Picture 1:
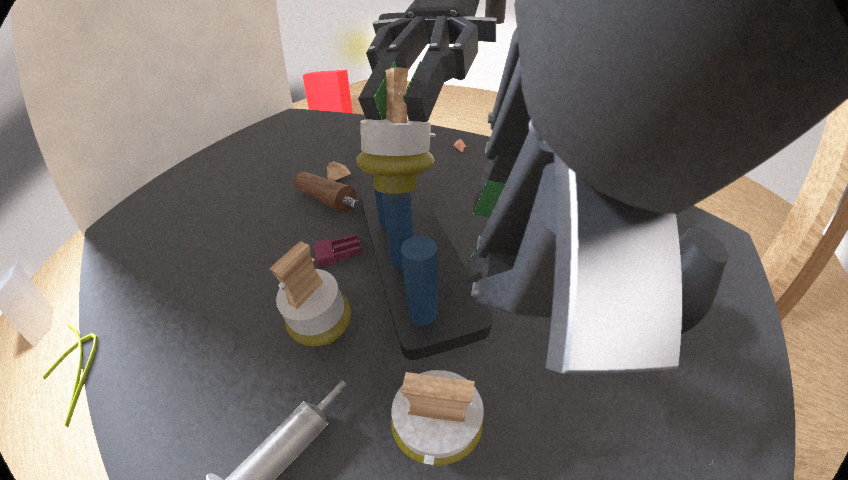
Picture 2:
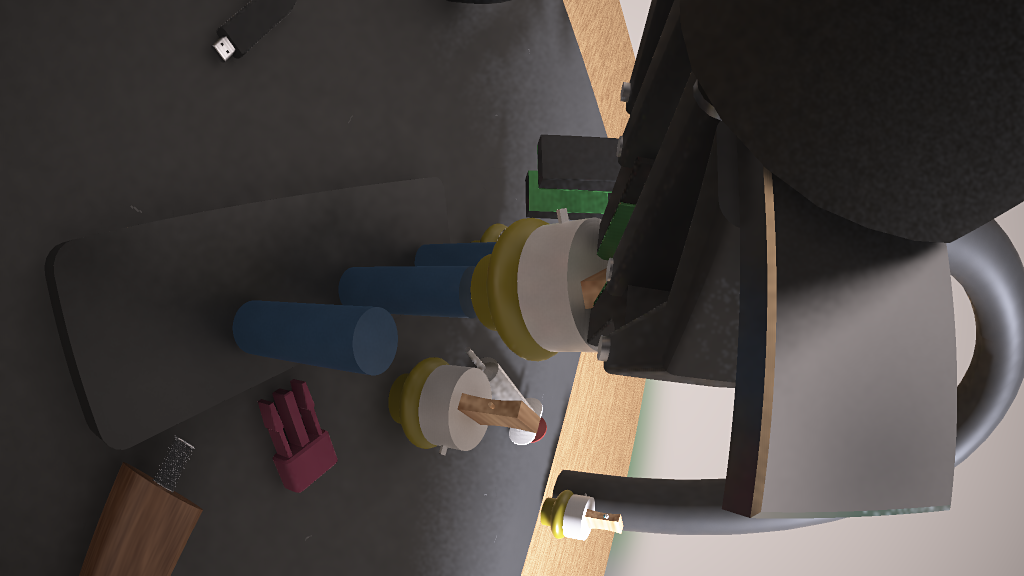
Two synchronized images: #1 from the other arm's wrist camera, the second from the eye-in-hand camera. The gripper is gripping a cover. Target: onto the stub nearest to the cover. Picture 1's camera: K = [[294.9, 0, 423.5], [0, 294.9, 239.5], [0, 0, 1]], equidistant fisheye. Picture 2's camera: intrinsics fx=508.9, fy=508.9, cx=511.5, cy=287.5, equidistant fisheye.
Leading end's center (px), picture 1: (395, 186)
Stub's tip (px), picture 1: (396, 195)
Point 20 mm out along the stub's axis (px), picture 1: (393, 167)
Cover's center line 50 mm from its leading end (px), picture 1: (395, 104)
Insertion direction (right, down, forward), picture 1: [0.03, 0.76, 0.65]
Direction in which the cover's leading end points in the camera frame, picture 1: [-0.04, 0.87, 0.50]
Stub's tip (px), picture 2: (472, 292)
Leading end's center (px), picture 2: (495, 292)
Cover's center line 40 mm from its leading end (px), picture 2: (600, 284)
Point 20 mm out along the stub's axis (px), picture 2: (525, 293)
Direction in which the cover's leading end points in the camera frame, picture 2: [-0.79, 0.06, 0.60]
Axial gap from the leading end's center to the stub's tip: 8 mm
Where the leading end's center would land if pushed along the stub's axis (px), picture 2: (475, 291)
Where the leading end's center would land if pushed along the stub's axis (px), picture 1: (396, 197)
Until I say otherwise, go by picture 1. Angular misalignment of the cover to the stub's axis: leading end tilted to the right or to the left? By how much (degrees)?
Left, 5°
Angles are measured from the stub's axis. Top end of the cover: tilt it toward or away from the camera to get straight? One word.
toward
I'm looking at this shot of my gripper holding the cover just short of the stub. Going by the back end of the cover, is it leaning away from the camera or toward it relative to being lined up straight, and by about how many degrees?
Away from the camera, 10°
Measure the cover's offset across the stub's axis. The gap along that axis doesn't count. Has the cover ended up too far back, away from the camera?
No
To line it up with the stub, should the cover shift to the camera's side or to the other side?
the other side
